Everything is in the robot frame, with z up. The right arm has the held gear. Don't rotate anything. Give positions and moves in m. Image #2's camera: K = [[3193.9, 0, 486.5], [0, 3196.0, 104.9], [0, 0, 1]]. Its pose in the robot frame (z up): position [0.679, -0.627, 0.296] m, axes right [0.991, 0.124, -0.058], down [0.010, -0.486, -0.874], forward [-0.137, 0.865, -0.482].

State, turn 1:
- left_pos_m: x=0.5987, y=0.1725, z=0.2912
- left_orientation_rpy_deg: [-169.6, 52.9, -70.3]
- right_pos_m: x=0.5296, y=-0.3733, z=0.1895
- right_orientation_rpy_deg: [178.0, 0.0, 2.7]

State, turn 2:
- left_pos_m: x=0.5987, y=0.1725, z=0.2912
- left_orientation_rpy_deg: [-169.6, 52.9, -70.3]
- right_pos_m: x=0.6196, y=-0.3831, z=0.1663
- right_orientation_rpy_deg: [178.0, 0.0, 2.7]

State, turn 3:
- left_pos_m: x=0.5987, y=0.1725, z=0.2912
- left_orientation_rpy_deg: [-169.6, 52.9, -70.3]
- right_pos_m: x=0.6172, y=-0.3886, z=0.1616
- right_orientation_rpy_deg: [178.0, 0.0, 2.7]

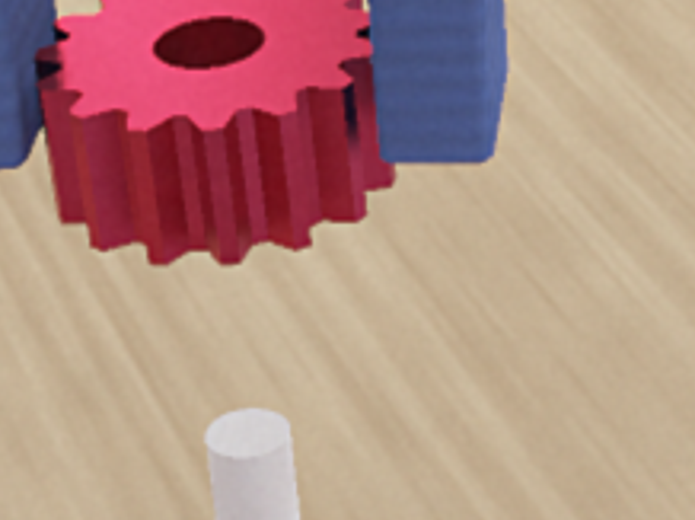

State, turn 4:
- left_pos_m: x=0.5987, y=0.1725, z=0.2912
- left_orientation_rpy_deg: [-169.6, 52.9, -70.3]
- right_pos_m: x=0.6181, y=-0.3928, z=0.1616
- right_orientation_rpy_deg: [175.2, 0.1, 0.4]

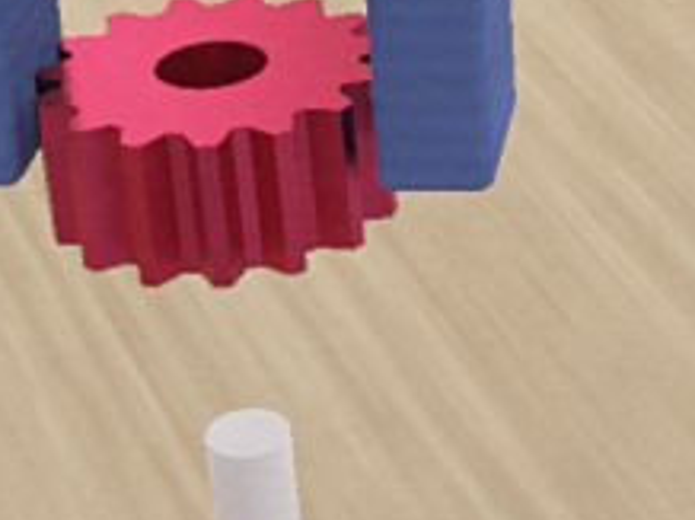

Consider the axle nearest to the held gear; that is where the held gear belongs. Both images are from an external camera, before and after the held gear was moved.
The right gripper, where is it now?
x=0.6181, y=-0.3928, z=0.1616
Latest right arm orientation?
[175.2, 0.1, 0.4]
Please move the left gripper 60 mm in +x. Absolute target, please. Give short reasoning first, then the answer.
Now at x=0.5987, y=0.1725, z=0.2912
Move by x=0.0600, y=0.0000, z=0.0000
x: 0.5987 + 0.0600 = 0.6587
y: 0.1725 + 0.0000 = 0.1725
z: 0.2912 + 0.0000 = 0.2912
Final answer: x=0.6587, y=0.1725, z=0.2912
